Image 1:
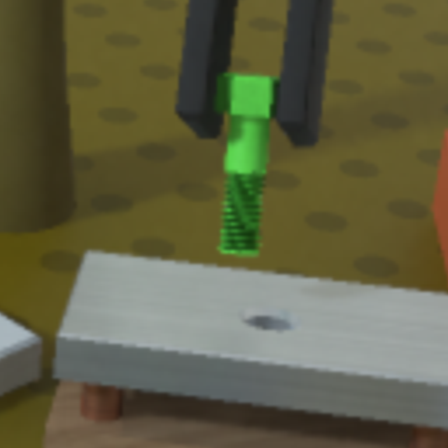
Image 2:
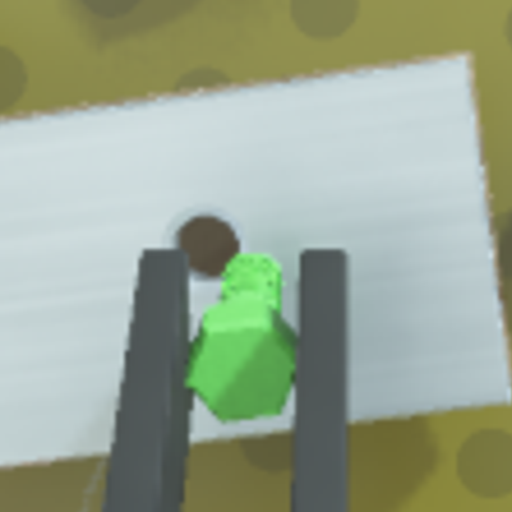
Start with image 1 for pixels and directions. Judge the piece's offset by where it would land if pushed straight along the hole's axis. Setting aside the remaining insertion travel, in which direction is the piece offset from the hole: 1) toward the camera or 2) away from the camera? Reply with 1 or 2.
2
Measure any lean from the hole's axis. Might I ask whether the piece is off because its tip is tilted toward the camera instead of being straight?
Yes
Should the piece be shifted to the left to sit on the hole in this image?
No
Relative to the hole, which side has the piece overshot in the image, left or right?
Left
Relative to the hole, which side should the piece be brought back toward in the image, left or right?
Right
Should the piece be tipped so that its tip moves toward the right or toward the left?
Its tip should move toward the left.
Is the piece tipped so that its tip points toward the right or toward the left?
Its tip points toward the right.
